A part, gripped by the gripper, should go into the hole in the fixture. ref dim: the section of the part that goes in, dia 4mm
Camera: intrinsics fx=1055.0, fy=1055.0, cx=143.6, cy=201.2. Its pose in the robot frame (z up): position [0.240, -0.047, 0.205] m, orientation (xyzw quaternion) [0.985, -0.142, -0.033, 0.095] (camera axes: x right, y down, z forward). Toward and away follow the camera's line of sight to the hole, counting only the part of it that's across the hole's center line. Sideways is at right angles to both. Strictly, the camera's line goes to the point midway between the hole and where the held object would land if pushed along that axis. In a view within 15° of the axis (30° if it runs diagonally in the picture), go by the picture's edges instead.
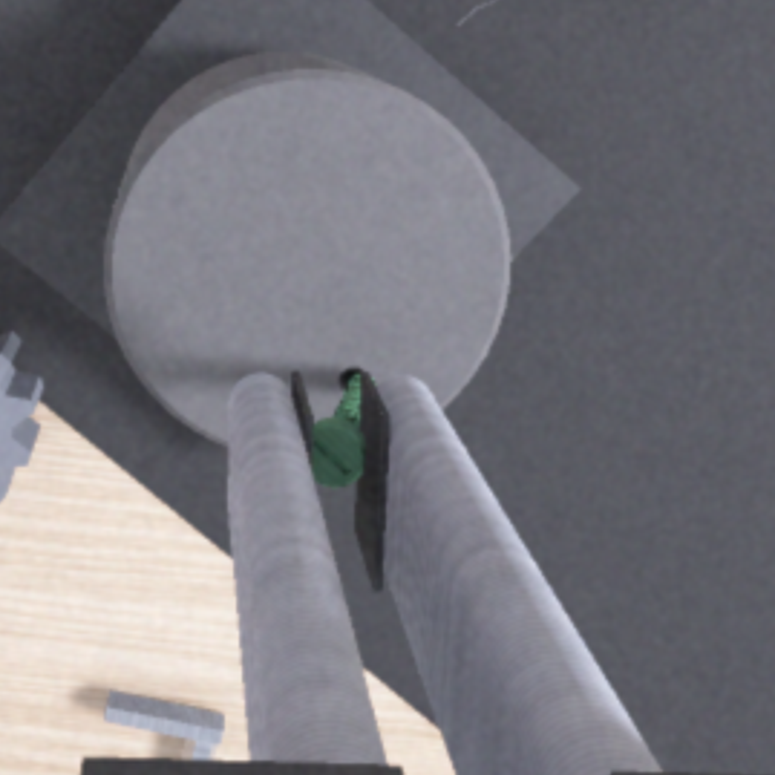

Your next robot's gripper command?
Swing the part's rear end 13° right and 11° farther from the camera, pivoting on its tip. Move the part 1 mm left. Then guide it straight in.
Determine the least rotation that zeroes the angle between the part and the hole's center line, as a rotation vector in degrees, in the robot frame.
[9, 15, 0]
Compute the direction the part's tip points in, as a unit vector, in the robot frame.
[0.25, -0.16, -0.96]
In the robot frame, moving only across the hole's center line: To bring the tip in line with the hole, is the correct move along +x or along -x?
-x
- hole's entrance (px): (353, 381)
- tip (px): (363, 387)
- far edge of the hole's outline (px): (359, 394)
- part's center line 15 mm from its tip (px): (348, 419)
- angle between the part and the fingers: 17°
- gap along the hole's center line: 2 mm
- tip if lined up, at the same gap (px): (356, 387)
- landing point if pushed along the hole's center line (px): (360, 381)
